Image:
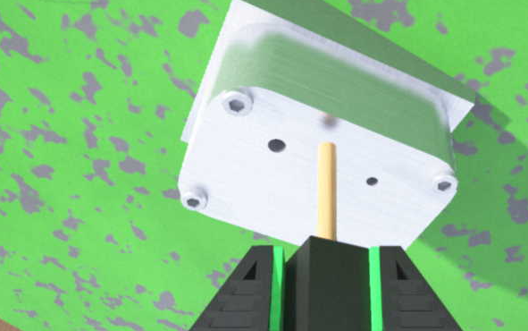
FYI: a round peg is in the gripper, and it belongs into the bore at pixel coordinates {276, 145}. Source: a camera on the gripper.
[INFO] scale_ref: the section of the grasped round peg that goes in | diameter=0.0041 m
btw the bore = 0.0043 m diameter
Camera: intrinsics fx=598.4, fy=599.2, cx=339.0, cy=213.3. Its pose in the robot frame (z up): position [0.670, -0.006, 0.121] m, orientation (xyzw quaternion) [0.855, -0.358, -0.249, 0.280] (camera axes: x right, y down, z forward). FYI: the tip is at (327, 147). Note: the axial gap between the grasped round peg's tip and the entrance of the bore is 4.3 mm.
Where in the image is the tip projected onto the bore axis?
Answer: (274, 158)

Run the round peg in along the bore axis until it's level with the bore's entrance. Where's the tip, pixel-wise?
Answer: (328, 134)

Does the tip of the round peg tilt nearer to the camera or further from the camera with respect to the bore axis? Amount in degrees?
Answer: 10° nearer

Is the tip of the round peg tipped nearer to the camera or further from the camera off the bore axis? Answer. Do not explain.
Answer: Nearer

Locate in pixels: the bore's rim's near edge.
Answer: (277, 138)

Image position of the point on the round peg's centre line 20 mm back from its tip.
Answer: (326, 226)

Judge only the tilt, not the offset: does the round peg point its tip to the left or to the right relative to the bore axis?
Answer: Left

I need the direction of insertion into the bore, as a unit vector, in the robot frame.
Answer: [-0.05, 0.21, -0.98]

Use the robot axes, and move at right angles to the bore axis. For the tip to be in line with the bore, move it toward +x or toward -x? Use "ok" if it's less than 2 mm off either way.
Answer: -x

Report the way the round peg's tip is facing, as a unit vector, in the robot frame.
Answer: [0.07, 0.35, -0.93]

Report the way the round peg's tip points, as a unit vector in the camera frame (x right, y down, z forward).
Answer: [-0.01, -0.86, 0.52]

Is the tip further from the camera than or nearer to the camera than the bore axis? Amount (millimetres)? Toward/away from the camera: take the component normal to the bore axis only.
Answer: 5.2 mm nearer

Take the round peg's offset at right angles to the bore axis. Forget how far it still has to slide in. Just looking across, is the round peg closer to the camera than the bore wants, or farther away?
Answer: closer

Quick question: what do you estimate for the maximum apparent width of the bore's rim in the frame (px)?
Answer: 19

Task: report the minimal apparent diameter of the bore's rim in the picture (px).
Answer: 14

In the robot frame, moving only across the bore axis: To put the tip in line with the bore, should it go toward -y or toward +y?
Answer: +y

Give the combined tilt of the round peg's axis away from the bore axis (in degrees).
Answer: 11
